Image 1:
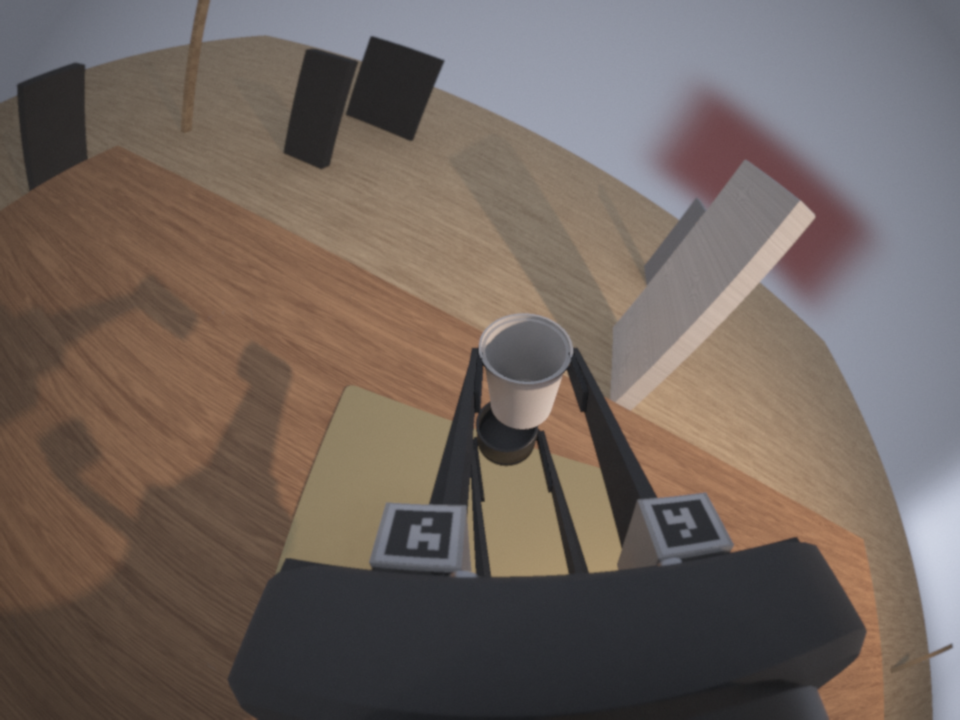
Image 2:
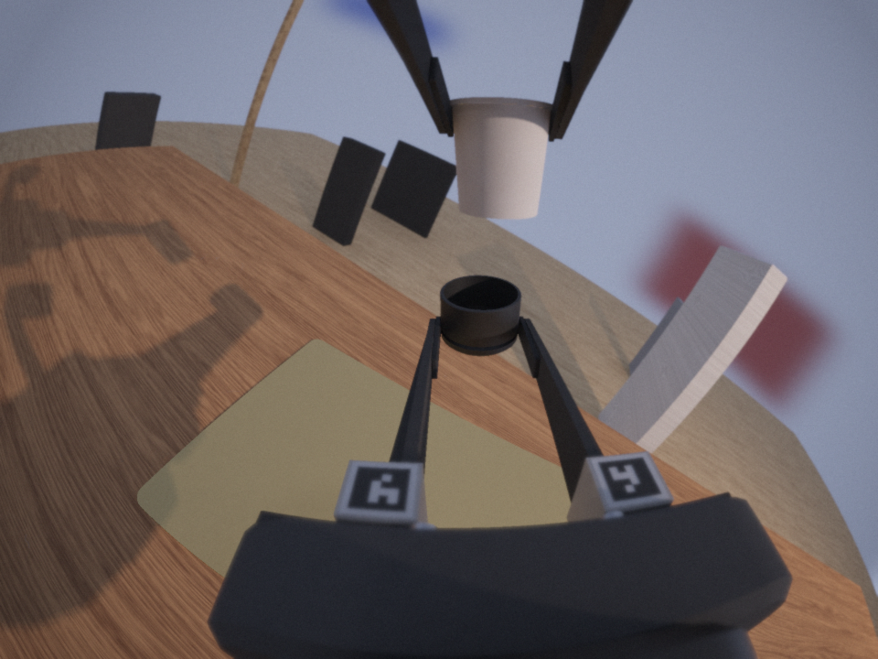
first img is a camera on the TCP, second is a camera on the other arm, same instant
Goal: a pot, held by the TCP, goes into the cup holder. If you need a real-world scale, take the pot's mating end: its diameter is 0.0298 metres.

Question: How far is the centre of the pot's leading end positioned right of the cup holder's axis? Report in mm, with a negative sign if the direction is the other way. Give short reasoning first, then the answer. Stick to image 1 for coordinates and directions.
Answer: Leading end at [521, 402], cup holder at [507, 423]
Gap along the axis ≈ 40.0 mm
Pushed straight in, it lands at [517, 437]
Its miss has a component of 11.9 px right
Scale that way ≈ 1.73 px/mm
Offset = 11.9 / 1.73 = 6.9 mm
Answer: 6.9
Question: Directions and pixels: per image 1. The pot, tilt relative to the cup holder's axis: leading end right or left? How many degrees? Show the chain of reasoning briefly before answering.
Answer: Leading end at [521, 402]
30 mm back along its center line: [524, 363]
If it were straight, that would be at [524, 366]
The difference has a component of 0.3 px left
At about 2.33 px/mm, that's 0.3 / 2.33 = 0.1 mm
Its tail end leans asin(0.1 / 30) = 0° that way
Answer: 0 degrees
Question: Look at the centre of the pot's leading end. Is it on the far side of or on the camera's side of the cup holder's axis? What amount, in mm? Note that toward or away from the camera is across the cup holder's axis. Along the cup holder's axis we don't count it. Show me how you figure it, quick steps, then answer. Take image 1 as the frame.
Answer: Image 1: leading end at [521, 402], cup holder at [507, 423]
Image 2: leading end at [498, 210], cup holder at [480, 291]
Let g be the gap along the axis, d the offset away from image 1's camera, and s the offset to the right in image 1
s ≈ 6.9 mm
In image 1 it looks 10.4 mm out along the axis: 0.46 g + 0.88 d - 0.03 s = 10.4
In image 2 it looks 31.2 mm out along the axis: 0.89 g + 0.45 d - 0.06 s = 31.2
Solving: g = 40.0 mm, d = -8.9 mm
Answer: camera's side, 8.9 mm
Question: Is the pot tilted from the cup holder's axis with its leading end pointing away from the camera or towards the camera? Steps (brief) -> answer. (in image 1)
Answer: Leading end at [521, 402]
30 mm back along its center line: [524, 363]
If it were straight, that would be at [524, 366]
The difference has a component of 3.1 px away from the camera
At about 1.88 px/mm, that's 3.1 / 1.88 = 1.6 mm
Its tail end leans asin(1.6 / 30) = 3° that way, so its leading end points towards the camera
Answer: towards
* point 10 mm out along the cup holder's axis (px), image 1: [507, 415]
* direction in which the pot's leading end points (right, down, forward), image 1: [0.00, 0.65, 0.76]
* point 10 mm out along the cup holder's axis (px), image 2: [481, 271]
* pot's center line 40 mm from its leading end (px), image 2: [501, 106]
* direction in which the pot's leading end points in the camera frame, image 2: [-0.01, 0.87, 0.49]
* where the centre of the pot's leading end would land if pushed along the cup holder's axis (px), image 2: [493, 302]
